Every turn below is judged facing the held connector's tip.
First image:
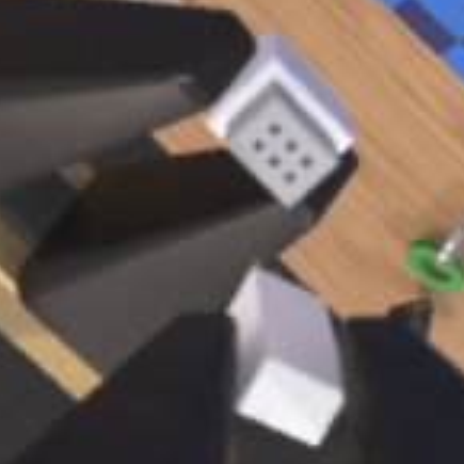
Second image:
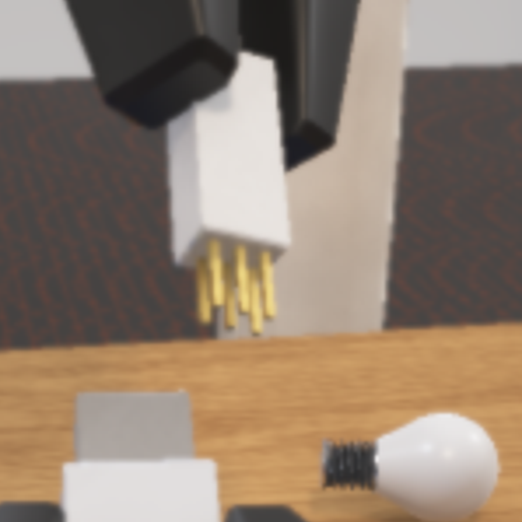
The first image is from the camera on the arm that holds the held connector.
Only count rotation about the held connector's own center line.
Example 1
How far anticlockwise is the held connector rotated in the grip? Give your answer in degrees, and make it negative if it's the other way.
27
